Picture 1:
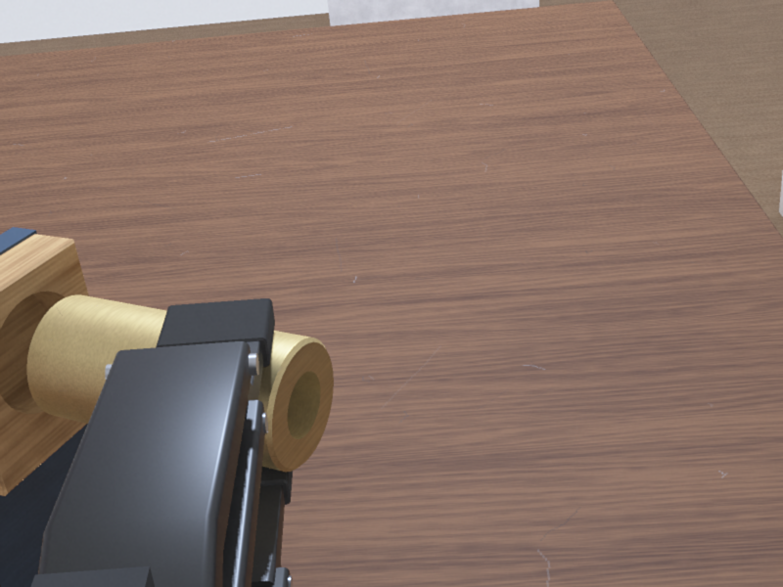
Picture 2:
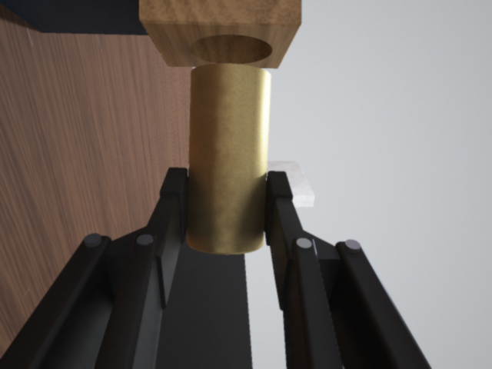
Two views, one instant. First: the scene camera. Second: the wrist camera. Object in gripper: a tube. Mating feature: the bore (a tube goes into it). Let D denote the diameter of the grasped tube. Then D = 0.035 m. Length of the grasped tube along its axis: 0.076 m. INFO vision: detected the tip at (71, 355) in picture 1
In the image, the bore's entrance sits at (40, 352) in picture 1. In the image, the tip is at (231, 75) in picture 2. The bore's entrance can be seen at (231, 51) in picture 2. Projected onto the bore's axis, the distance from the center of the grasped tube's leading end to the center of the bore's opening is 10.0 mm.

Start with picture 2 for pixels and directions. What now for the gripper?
Move the tube 1.4 mm closer to the camera. Then push it straight in.
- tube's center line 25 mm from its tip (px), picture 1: (143, 370)
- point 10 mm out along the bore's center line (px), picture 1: (67, 357)
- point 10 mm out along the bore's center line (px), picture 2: (231, 74)
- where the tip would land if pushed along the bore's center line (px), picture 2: (231, 52)
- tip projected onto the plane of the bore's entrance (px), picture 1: (44, 350)
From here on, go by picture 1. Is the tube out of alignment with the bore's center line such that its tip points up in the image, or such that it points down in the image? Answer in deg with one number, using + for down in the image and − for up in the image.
-1
